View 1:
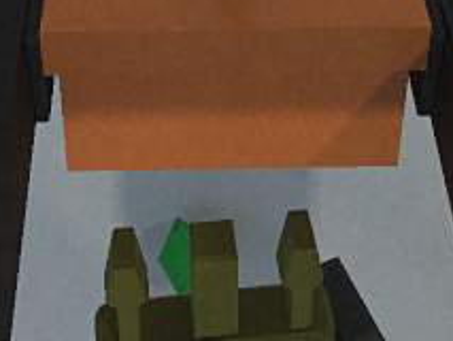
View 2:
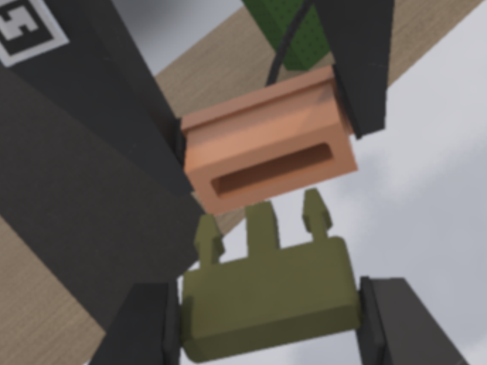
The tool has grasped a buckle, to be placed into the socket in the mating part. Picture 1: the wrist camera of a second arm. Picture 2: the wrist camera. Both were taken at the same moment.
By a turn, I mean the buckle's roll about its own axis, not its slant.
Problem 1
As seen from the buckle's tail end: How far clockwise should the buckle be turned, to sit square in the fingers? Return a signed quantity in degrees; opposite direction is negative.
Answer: 16
